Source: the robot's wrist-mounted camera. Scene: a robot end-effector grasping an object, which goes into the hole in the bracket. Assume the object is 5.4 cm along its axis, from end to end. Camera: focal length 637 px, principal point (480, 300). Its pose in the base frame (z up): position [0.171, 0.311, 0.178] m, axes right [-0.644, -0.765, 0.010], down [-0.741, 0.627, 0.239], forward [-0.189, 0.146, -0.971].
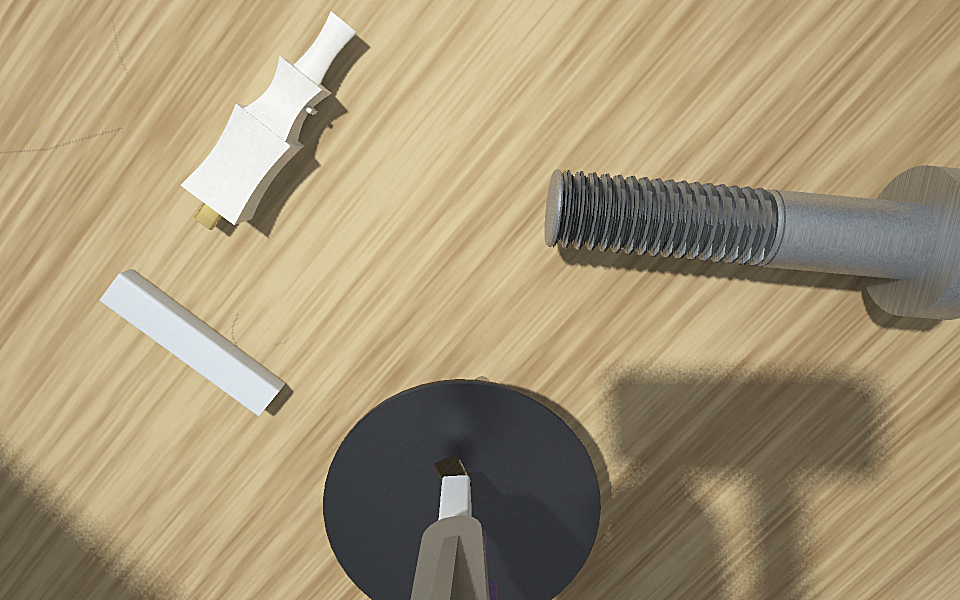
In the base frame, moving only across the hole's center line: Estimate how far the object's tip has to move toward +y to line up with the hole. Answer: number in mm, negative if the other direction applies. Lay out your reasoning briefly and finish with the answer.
Move to the right ≈ -1.4 mm, along [-0.69, -0.73, 0.00]
Move away from the viewer ≈ 0.7 mm, along [-0.73, 0.69, 0.00]
y: -1.4 × -0.73 + 0.7 × 0.69 = 1.5 mm
Final answer: +1.5
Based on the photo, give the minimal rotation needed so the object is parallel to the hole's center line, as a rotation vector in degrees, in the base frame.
[0, 0, 0]
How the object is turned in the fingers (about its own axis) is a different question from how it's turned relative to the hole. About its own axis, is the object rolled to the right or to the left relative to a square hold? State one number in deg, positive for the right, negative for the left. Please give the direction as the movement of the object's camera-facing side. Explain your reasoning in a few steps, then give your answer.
Across its tip, its midline runs from (443, 494) to (470, 493)
Square in the fingers, that would run from (443, 496) to (470, 491)
So it's rolled about 8° to the right
Final answer: +8
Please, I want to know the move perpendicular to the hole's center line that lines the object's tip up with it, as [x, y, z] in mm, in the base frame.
[0.4, 1.5, 0.0]
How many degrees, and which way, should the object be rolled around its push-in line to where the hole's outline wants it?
21° counterclockwise.
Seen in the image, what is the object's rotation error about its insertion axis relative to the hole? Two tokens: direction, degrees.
clockwise 21
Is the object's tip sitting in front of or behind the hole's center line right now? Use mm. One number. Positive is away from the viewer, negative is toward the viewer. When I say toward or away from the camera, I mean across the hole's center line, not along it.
-0.7
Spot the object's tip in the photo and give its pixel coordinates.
(457, 493)
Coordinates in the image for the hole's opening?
(452, 475)
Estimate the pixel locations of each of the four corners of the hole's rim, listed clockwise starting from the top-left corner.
(432, 463), (457, 453), (473, 486), (448, 495)
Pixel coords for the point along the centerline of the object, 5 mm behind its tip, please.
(456, 504)
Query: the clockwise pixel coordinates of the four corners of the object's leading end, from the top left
(442, 476), (469, 475), (471, 511), (444, 512)
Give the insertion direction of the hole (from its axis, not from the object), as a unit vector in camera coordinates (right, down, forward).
[-0.01, -0.24, 0.97]
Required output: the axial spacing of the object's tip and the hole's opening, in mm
10.8 mm
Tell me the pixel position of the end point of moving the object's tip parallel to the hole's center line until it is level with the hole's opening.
(458, 472)
